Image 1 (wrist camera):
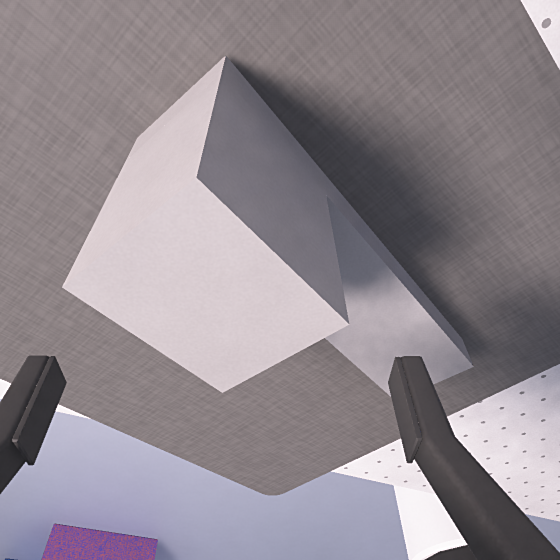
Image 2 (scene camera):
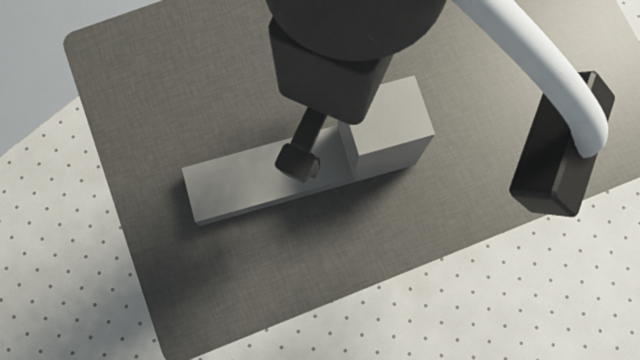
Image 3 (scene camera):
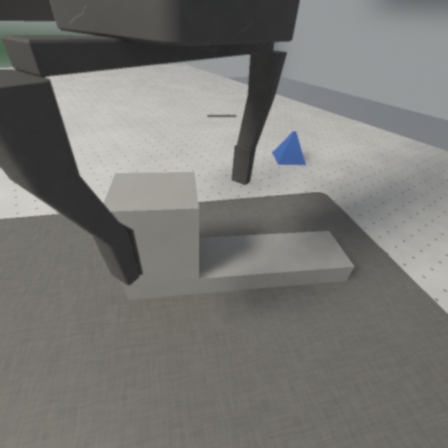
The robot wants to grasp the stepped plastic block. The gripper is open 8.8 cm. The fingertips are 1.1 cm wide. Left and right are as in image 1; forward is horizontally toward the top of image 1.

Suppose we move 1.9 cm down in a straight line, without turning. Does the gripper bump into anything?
No
